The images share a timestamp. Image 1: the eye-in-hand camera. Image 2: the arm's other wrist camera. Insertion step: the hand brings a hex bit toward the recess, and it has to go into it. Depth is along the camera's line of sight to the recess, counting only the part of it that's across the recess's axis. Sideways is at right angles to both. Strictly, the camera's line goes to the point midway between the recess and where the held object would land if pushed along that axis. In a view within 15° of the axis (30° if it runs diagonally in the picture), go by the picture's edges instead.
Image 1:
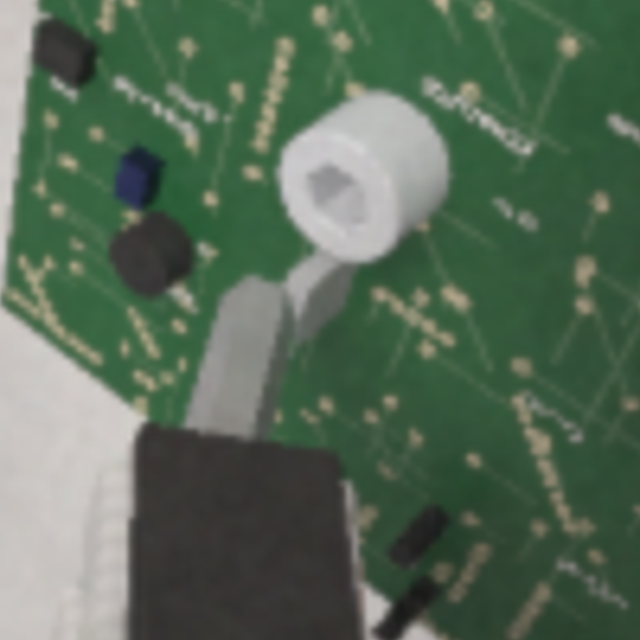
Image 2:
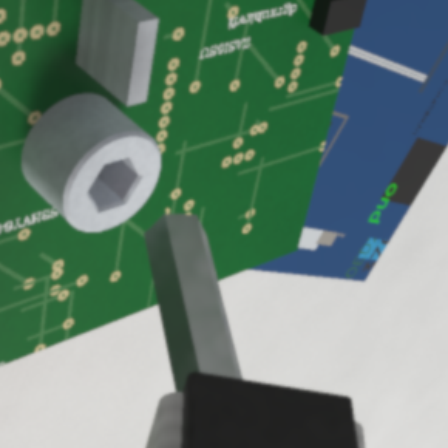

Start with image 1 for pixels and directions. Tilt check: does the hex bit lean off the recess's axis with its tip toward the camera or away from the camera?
away
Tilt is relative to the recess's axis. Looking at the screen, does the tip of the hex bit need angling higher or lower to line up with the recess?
Lower
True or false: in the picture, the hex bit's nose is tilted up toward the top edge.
True
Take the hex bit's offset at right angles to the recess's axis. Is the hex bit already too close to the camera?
No
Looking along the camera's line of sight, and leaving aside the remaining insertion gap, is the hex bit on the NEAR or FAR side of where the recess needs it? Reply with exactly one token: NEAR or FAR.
FAR
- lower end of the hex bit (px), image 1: [260, 304]
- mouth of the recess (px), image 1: [335, 199]
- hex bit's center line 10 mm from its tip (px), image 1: [238, 389]
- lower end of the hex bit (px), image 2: [174, 231]
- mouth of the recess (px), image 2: [115, 184]
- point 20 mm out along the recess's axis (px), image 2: [242, 300]
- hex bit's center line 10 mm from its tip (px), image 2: [193, 313]
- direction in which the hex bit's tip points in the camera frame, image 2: [-0.19, -0.67, 0.72]
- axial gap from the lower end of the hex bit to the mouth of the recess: 11.6 mm
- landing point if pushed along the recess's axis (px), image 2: [103, 166]
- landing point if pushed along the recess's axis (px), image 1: [345, 235]
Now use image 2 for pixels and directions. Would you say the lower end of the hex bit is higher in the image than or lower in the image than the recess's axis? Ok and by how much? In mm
higher, 0.5 mm
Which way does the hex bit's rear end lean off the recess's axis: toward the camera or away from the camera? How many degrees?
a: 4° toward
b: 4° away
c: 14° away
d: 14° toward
d
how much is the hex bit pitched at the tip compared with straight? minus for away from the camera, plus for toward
-14°
